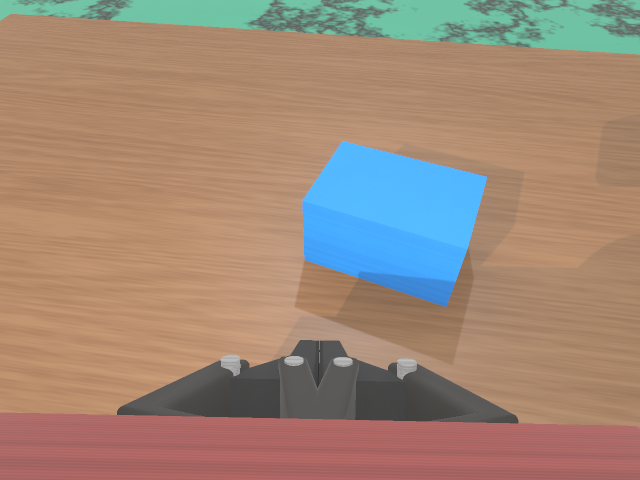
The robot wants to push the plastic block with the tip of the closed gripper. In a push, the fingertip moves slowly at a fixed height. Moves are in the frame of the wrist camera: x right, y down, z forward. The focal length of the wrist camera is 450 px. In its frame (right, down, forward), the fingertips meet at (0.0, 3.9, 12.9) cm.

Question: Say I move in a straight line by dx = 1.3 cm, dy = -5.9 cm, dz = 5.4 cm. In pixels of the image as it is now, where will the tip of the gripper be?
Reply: (351, 191)

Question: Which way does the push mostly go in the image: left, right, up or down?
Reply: up

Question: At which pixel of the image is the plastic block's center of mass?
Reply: (392, 220)

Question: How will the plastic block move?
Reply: It slides, and turns clockwise by about 30° (seen from above).
